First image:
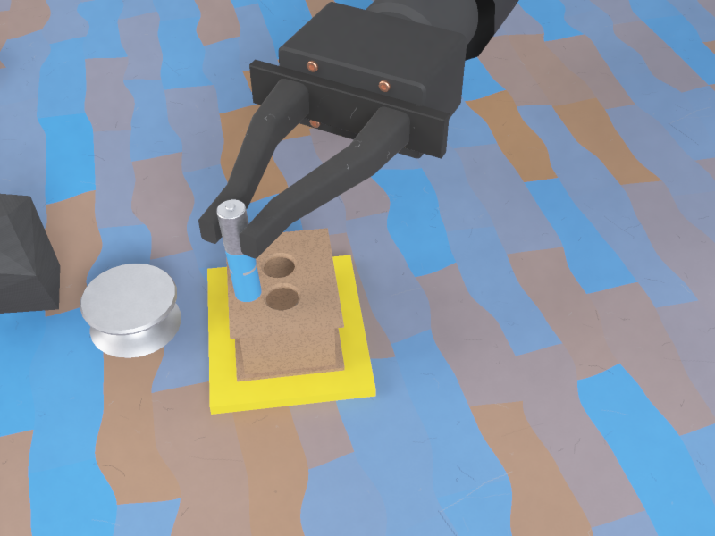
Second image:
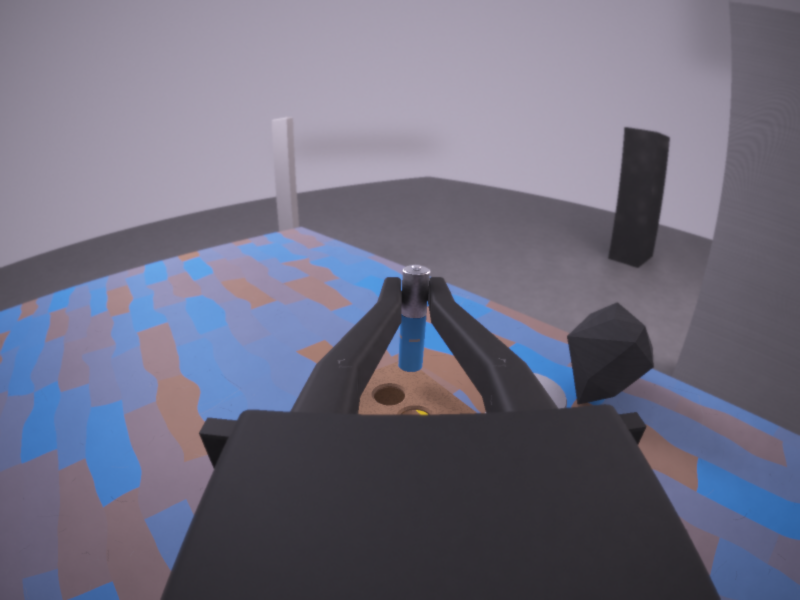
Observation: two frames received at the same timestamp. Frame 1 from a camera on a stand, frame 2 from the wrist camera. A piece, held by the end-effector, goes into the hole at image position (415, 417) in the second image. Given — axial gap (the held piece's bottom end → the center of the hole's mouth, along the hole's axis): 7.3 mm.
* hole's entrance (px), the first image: (279, 265)
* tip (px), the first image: (248, 293)
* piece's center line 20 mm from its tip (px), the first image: (240, 256)
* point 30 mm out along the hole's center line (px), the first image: (273, 210)
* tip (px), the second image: (410, 366)
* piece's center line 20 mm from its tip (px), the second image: (412, 324)
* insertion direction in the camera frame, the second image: [0.00, 0.91, 0.42]
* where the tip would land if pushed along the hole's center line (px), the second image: (410, 379)
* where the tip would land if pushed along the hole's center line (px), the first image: (250, 305)
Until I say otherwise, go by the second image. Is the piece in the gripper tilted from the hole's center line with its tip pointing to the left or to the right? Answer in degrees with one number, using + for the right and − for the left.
-2
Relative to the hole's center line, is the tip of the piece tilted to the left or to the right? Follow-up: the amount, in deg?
2° left
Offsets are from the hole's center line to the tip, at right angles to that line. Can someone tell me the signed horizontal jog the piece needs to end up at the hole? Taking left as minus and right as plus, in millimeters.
+3 mm
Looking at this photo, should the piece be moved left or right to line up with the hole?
It should be moved right.
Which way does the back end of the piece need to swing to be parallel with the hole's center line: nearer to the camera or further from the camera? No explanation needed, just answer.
nearer
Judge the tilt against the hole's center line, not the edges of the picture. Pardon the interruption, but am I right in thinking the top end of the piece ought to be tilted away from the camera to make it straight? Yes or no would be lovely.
No
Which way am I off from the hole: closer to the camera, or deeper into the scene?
Deeper into the scene.
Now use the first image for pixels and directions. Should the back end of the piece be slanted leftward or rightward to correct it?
It should be slanted rightward.
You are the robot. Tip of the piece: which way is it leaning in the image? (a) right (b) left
a
